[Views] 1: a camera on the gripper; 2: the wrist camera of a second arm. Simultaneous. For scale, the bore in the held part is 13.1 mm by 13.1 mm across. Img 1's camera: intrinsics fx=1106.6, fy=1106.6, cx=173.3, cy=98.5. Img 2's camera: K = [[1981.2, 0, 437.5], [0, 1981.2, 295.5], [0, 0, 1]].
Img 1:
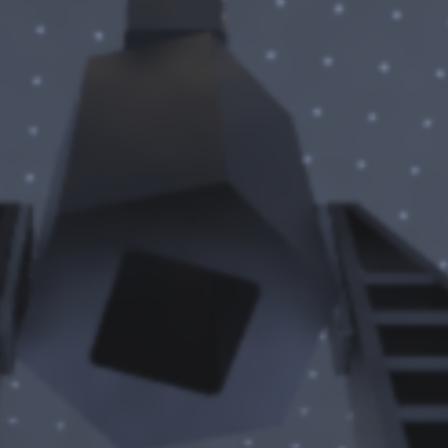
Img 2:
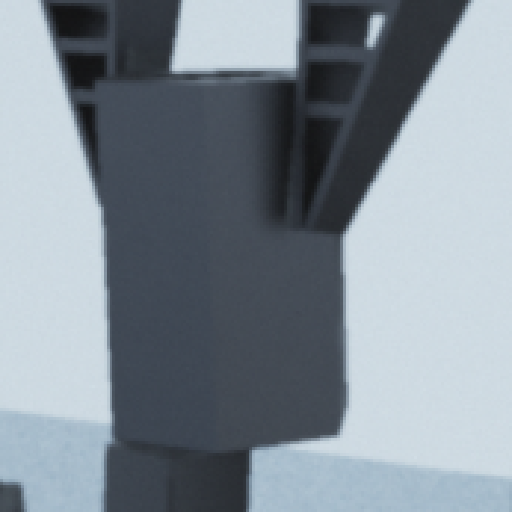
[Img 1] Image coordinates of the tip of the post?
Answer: (175, 75)
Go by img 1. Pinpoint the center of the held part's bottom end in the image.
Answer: (172, 140)
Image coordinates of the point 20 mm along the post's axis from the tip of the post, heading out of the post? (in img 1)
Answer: (175, 157)
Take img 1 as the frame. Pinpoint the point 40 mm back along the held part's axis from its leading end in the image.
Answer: (173, 314)
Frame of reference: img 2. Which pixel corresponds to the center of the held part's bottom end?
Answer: (234, 424)
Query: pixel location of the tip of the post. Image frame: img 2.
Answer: (178, 446)
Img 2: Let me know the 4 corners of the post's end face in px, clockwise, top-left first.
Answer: (101, 442), (185, 433), (255, 450), (170, 460)
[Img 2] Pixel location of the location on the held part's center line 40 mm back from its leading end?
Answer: (221, 88)
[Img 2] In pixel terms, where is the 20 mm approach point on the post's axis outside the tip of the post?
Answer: (185, 276)
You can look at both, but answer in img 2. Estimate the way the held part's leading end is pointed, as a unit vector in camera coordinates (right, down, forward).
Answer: [0.02, 0.99, 0.17]
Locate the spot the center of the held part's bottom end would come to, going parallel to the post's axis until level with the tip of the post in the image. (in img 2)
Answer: (233, 440)
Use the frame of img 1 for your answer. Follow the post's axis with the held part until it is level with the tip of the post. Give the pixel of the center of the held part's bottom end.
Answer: (172, 132)
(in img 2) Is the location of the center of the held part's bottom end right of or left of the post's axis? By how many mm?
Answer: Right, 6.4 mm
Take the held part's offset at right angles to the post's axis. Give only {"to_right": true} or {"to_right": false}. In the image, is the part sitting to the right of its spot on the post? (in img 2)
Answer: {"to_right": true}
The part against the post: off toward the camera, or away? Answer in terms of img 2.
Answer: away
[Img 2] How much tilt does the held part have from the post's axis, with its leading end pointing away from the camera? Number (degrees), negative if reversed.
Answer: 3.7
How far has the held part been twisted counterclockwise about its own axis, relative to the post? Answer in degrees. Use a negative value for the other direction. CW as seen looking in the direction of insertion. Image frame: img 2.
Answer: -17.8
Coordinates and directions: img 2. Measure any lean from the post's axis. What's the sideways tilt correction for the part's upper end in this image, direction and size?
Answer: Right, 4.5°
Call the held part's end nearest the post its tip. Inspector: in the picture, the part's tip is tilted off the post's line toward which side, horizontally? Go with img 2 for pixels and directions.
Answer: Right
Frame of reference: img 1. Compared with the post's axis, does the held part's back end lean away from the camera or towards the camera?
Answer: Towards
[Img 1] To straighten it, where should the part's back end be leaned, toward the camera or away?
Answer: It should be leaned away from the camera.
